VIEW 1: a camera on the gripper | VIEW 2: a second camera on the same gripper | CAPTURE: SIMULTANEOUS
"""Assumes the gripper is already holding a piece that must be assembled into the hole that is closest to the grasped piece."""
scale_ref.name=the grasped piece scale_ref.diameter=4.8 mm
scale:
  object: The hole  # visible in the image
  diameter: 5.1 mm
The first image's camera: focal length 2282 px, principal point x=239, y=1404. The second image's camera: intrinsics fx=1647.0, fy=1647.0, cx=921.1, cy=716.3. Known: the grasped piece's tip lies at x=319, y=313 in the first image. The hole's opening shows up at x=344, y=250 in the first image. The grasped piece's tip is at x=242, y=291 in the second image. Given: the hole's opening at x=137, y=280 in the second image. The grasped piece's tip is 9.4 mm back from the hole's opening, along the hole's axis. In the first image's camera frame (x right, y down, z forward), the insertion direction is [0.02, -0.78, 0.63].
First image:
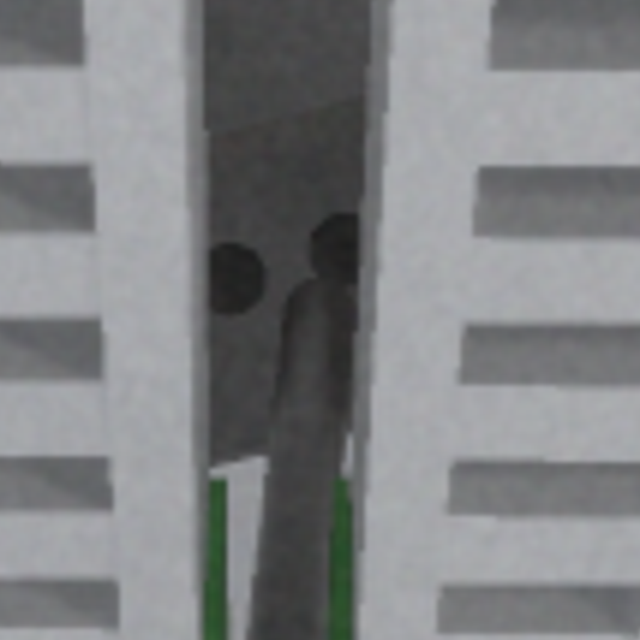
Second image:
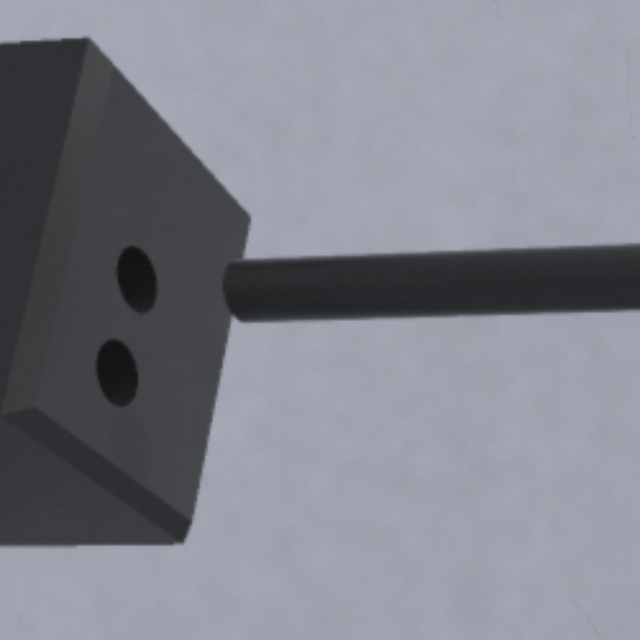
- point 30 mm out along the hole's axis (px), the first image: x=349, y=474
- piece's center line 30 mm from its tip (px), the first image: x=298, y=538
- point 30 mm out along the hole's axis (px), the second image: x=502, y=265
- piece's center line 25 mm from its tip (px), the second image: x=545, y=280
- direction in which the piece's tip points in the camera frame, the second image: [-0.98, -0.02, 0.20]
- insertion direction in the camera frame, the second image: [-0.99, 0.00, 0.15]
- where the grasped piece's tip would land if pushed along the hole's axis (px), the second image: x=129, y=295
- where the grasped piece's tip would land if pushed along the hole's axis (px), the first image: x=319, y=249
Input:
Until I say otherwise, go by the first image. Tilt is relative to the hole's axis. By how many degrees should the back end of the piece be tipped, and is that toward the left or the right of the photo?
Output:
2°, toward the right.
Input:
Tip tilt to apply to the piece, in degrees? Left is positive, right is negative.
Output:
+2°
